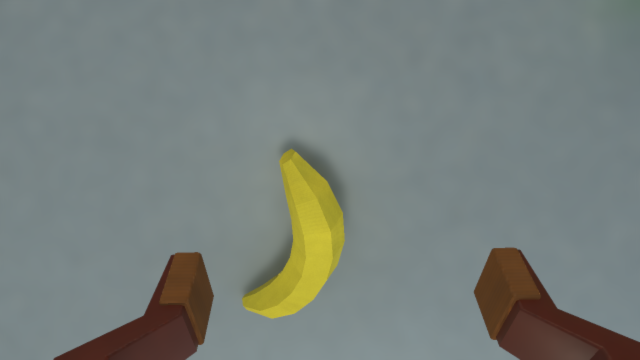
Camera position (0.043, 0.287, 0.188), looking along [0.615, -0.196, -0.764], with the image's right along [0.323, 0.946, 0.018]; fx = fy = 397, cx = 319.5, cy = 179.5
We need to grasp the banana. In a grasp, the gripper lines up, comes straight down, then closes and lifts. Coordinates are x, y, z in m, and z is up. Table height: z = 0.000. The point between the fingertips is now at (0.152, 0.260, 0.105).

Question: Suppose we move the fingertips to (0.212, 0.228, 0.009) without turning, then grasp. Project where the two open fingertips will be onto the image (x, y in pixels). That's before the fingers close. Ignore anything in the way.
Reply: (240, 213) and (386, 211)

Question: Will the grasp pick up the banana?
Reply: Yes.

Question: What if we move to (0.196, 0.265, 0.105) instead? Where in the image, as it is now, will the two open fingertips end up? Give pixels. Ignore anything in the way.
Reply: (271, 334) and (500, 330)

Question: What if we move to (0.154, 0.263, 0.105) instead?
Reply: (218, 278) and (490, 274)

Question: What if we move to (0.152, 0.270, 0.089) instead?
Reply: (241, 233) and (494, 229)
